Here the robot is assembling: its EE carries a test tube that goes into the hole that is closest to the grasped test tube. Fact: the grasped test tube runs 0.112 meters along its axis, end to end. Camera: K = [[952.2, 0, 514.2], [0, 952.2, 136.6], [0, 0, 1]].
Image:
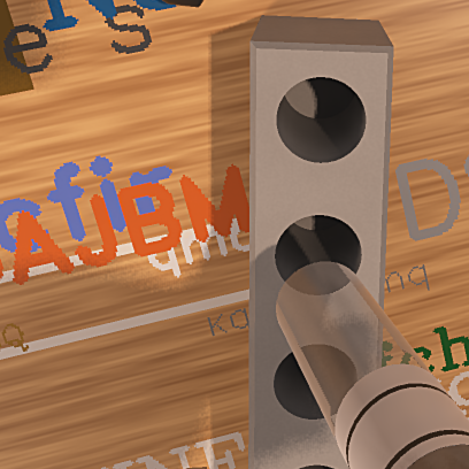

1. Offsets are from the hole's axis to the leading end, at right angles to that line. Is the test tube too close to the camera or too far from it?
Too far
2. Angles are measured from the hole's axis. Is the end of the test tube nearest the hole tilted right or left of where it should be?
left
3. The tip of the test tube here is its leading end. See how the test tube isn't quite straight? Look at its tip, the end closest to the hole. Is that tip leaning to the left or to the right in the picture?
Left
